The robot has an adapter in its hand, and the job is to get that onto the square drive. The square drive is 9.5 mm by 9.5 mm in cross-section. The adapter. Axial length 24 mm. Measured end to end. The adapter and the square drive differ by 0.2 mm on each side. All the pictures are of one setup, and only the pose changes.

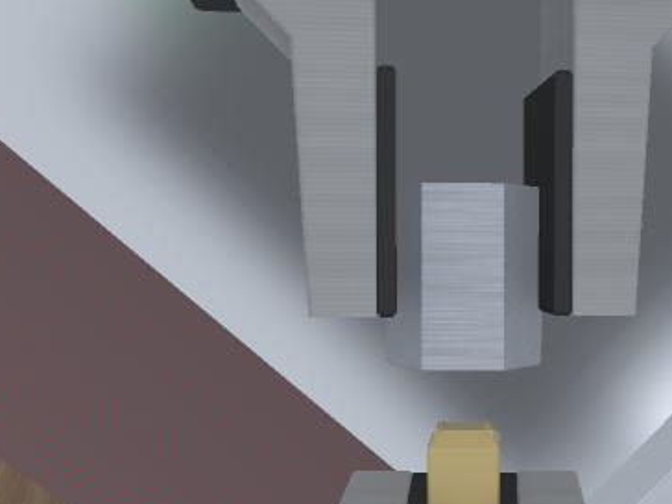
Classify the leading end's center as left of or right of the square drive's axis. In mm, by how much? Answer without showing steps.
0.0 mm

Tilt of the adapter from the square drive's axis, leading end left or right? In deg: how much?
0 degrees
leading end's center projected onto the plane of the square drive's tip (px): [464, 425]
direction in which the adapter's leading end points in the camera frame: [0.00, 1.00, 0.05]

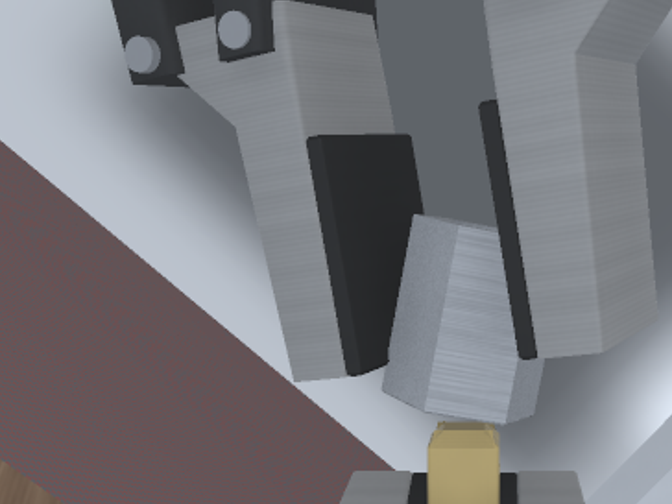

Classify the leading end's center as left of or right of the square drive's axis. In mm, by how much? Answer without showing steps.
0.9 mm left

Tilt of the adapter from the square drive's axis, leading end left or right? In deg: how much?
11 degrees left
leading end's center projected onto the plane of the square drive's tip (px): [458, 429]
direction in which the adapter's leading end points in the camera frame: [-0.19, 0.98, 0.10]

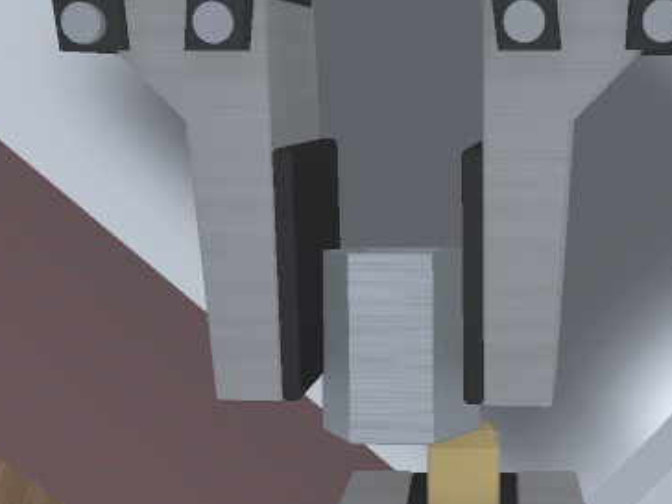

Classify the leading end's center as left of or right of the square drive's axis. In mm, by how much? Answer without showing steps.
8.5 mm left

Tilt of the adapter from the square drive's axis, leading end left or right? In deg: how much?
0 degrees
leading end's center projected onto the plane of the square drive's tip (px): [400, 431]
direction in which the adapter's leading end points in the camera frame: [0.00, 1.00, 0.09]

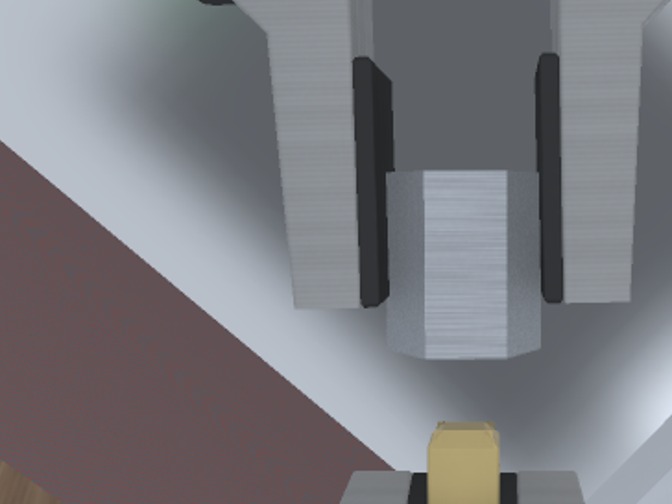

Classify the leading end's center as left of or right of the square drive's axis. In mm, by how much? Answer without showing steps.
0.0 mm

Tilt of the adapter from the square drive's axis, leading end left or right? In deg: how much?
0 degrees
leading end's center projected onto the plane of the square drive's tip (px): [464, 425]
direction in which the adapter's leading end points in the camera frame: [0.00, 1.00, 0.09]

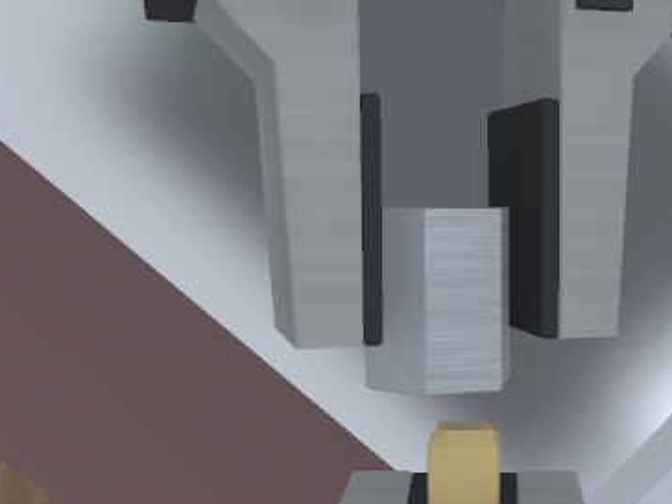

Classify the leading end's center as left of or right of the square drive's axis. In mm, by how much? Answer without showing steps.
3.3 mm left

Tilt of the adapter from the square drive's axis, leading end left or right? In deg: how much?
0 degrees
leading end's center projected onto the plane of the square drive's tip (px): [439, 424]
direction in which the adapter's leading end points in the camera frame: [0.00, 1.00, 0.09]

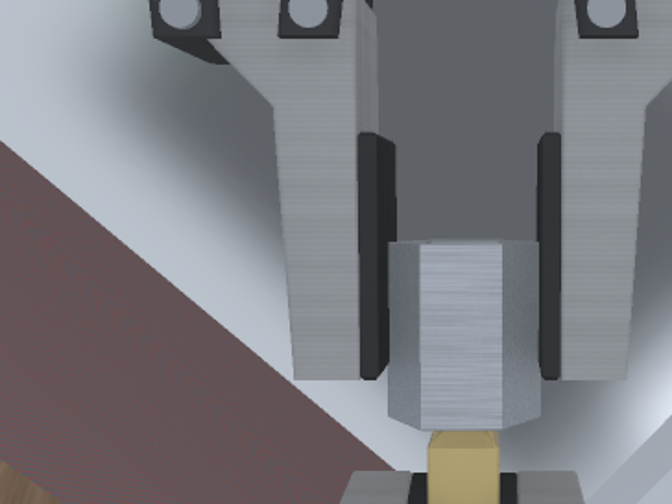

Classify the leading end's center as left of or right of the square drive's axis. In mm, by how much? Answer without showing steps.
0.0 mm

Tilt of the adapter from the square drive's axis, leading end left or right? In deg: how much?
0 degrees
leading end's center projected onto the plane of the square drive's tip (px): [464, 425]
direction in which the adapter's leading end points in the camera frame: [0.00, 1.00, 0.09]

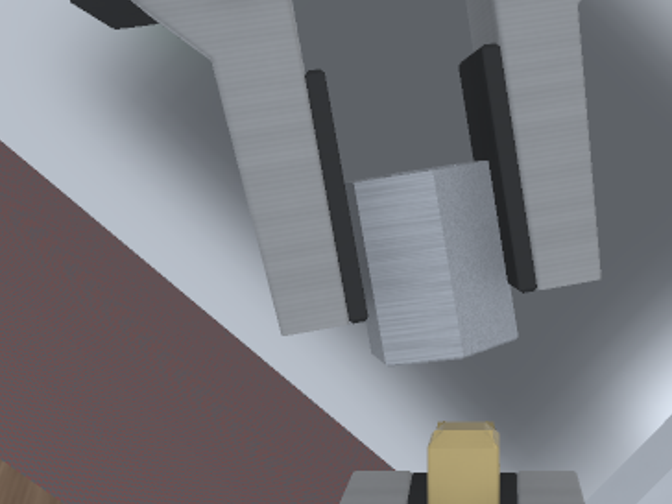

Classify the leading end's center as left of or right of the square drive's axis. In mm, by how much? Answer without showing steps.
2.7 mm left

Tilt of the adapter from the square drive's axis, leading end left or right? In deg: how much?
9 degrees right
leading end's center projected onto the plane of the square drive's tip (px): [444, 426]
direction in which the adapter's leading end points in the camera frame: [0.15, 0.98, 0.15]

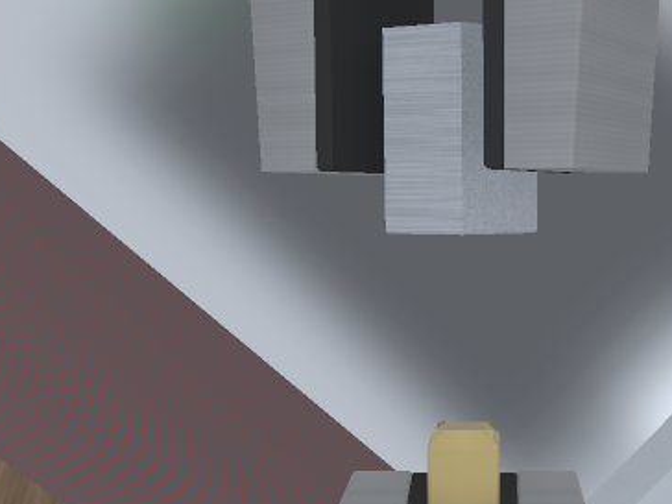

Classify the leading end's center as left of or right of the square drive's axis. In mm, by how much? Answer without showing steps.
0.4 mm left

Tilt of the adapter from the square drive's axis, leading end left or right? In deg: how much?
0 degrees
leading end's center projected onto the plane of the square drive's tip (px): [461, 443]
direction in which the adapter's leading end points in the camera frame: [0.00, 0.99, 0.10]
